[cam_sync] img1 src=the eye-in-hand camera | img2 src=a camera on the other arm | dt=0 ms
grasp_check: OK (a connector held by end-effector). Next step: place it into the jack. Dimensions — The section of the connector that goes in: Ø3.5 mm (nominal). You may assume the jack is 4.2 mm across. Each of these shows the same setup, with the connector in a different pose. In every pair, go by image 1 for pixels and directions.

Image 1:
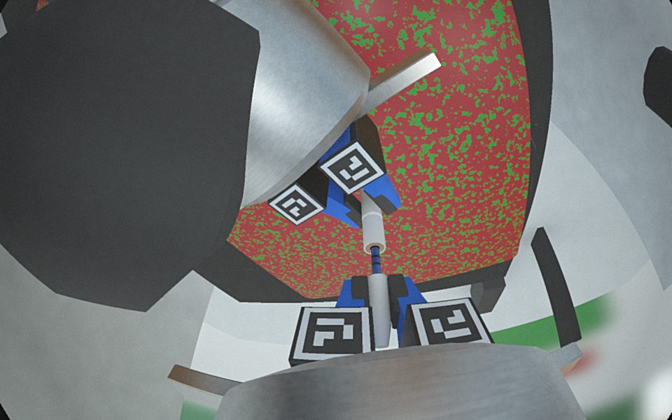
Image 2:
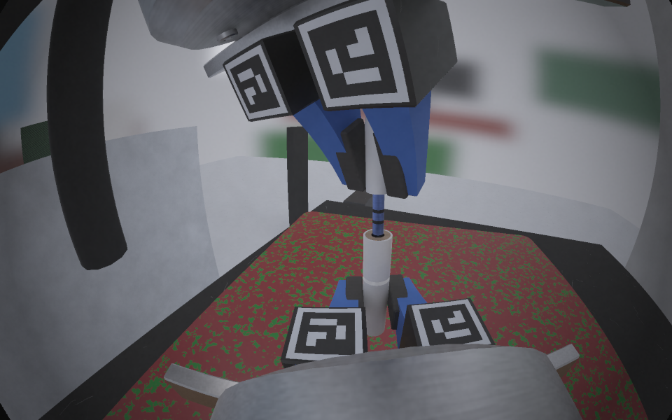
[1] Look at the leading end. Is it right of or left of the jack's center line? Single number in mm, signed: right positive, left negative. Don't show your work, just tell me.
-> 0.0
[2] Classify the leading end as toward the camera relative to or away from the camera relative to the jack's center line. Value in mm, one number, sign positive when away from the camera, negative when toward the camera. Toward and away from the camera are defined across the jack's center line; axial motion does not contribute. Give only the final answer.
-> 0.0
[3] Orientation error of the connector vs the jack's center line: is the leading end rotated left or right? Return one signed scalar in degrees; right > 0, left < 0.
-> 0
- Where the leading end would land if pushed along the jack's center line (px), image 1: (374, 248)

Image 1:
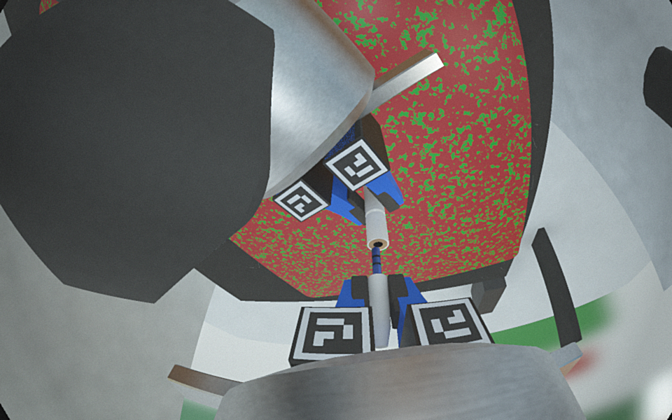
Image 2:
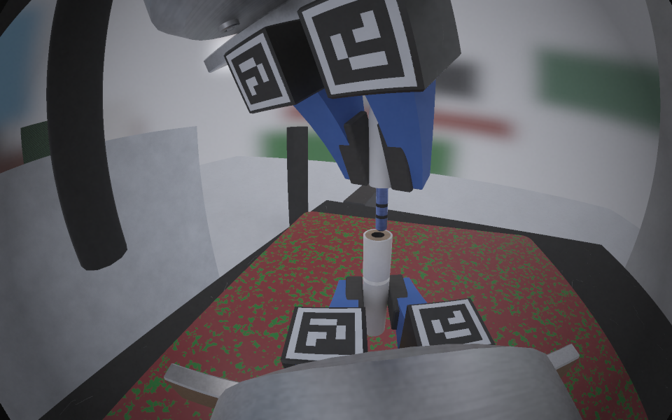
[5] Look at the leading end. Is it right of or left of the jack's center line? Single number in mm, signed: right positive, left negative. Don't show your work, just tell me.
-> -1.2
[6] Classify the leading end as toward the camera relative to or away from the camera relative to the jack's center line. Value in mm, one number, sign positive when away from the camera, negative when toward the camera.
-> -0.4
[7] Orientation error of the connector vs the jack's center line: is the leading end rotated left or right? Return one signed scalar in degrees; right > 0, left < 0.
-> 0
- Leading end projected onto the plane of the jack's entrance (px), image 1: (375, 244)

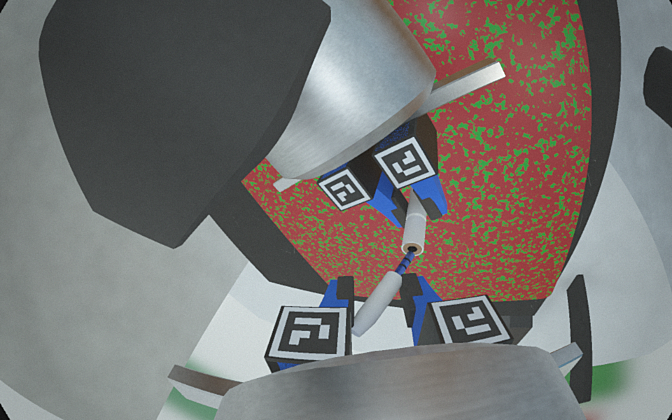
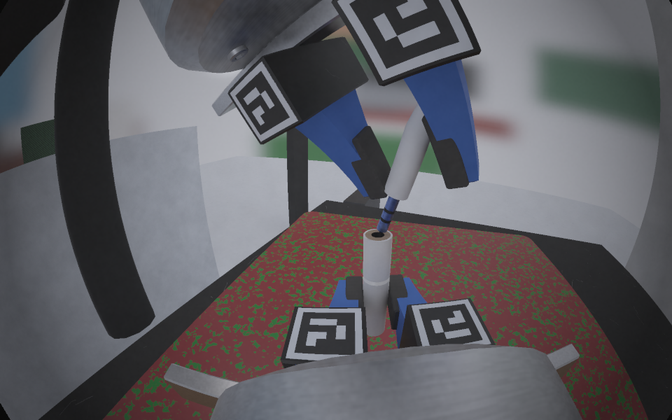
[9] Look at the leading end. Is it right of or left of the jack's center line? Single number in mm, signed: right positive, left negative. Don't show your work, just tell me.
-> -0.1
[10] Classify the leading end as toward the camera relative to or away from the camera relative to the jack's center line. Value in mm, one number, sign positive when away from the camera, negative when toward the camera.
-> 2.4
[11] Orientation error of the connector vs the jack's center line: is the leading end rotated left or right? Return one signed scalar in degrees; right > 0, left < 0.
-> 20
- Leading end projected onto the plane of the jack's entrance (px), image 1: (411, 252)
